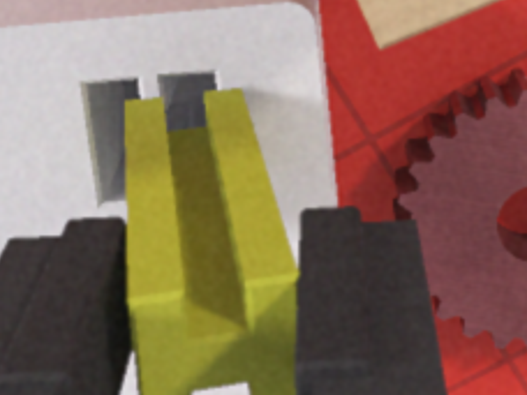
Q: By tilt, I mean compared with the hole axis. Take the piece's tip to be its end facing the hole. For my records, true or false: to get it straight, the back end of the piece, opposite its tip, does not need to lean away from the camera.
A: False
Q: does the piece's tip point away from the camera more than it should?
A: yes
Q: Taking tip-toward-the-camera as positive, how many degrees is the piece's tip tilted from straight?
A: -4 degrees
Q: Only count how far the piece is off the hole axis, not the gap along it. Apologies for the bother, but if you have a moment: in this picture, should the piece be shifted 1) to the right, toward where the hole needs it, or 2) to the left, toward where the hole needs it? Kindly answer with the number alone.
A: 2
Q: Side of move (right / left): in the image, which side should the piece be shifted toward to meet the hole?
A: Left
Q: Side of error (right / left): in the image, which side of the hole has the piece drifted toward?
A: Right
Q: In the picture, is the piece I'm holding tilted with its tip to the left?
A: Yes
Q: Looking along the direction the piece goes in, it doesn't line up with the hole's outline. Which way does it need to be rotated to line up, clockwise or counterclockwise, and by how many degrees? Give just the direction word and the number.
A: counterclockwise 2
